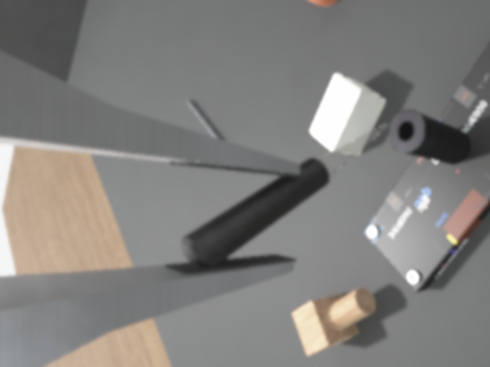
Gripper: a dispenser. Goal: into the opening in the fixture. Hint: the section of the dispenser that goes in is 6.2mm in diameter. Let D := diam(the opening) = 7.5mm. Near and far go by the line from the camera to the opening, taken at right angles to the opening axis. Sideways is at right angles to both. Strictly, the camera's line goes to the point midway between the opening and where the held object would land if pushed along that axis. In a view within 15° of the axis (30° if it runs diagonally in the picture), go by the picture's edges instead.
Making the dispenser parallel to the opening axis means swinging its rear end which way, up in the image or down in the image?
up

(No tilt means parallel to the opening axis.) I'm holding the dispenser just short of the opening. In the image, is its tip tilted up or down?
Up

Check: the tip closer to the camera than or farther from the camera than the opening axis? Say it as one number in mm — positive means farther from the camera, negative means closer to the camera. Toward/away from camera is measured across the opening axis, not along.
0.0
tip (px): (386, 125)
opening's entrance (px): (406, 131)
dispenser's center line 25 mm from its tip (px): (339, 156)
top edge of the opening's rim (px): (409, 120)
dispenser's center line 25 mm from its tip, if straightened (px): (333, 107)
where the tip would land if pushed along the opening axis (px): (406, 131)
